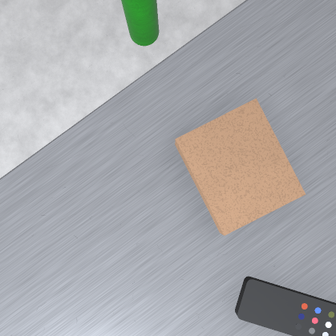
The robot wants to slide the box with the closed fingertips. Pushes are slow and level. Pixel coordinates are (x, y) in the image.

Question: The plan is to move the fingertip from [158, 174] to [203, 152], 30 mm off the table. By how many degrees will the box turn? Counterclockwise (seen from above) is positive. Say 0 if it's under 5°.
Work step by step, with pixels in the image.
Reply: In the image, it goes mostly right.
The center of mass is at [237, 168].
The push's line passes above the center of mass.
Pushing right, above the center of mass, turns it clockwise.
Answer: -16
